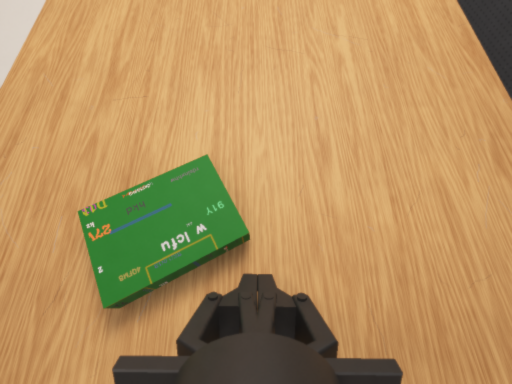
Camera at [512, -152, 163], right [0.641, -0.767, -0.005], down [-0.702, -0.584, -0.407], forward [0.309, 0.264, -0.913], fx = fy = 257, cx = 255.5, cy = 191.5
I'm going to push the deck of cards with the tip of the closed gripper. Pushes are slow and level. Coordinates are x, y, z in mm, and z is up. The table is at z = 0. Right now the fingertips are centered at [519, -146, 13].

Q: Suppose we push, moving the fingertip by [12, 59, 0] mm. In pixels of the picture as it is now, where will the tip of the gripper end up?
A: [197, 207]

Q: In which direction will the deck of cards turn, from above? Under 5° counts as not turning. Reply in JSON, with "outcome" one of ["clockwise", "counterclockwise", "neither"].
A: {"outcome": "counterclockwise"}
